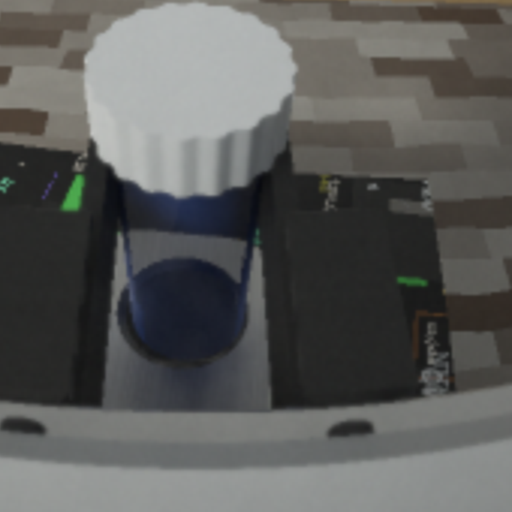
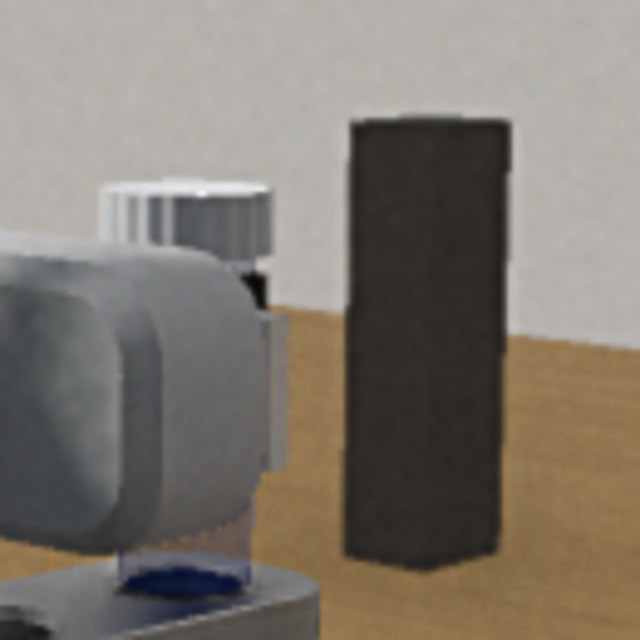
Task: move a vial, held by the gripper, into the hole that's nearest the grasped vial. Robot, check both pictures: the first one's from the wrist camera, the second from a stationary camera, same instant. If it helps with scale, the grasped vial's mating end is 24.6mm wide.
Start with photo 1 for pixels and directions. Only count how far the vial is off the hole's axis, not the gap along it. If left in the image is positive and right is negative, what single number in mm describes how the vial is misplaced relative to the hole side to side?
-1 mm
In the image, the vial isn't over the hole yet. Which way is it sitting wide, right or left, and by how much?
Right, 1 mm
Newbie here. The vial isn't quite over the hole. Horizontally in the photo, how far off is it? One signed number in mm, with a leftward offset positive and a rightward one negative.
-1 mm
